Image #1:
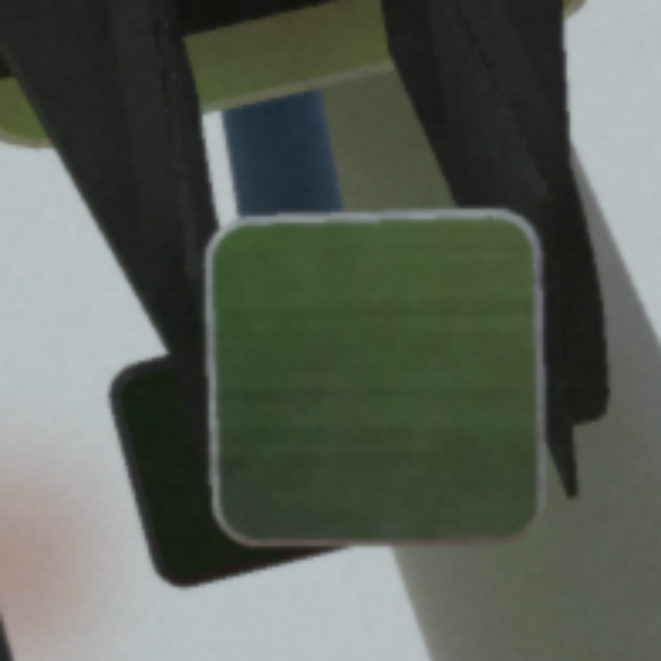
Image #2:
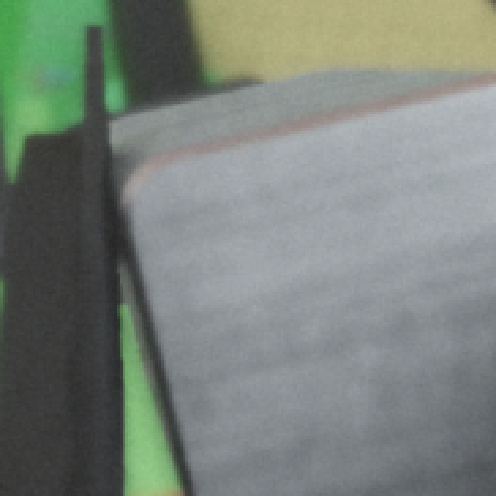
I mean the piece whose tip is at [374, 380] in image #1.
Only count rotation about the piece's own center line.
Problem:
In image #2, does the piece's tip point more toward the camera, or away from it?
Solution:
away
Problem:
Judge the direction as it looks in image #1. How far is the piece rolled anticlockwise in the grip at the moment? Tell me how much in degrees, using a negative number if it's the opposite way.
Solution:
-11
